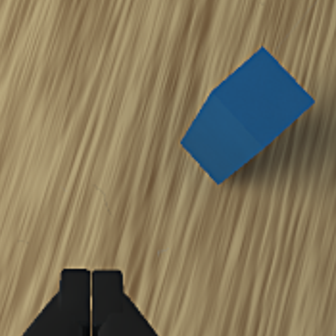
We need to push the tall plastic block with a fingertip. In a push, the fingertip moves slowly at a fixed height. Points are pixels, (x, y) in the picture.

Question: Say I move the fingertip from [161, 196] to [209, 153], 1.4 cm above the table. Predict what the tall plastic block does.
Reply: It slides along with almost no turn.
